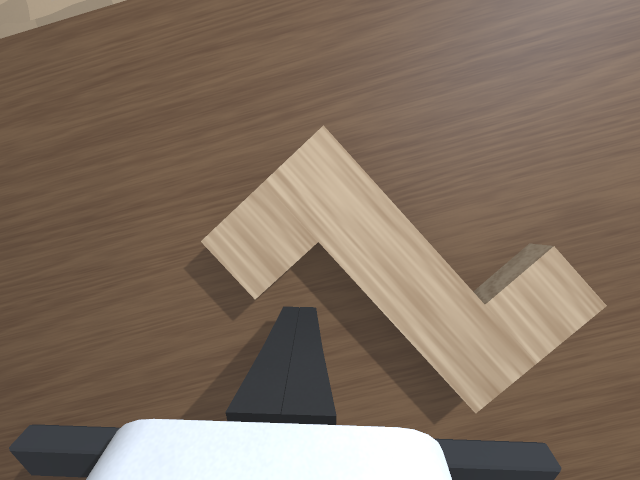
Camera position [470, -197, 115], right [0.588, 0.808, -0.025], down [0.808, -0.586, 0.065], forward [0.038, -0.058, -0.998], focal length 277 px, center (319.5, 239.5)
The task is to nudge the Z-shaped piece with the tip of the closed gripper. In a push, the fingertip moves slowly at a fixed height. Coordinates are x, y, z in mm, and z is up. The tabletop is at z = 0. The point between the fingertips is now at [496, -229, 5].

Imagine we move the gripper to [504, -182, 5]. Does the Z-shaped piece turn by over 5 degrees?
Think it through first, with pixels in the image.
The push goes from [300, 319] to [407, 267].
In the image, it goes mostly right.
The center of mass is at [397, 270].
The push's line passes through the center of mass.
Pushing right, through the center of mass, slides it with almost no turn.
Answer: No
